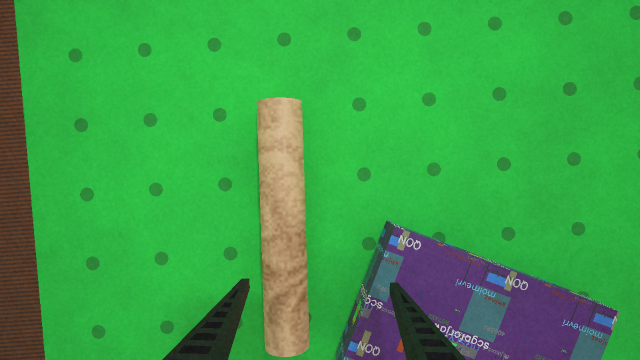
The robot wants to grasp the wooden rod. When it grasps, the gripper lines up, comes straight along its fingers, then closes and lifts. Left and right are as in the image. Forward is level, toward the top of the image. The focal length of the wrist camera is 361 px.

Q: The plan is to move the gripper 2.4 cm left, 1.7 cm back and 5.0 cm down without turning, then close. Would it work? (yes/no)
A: yes

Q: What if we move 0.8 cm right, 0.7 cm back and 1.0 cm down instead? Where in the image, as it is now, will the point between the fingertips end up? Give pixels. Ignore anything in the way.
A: [334, 292]
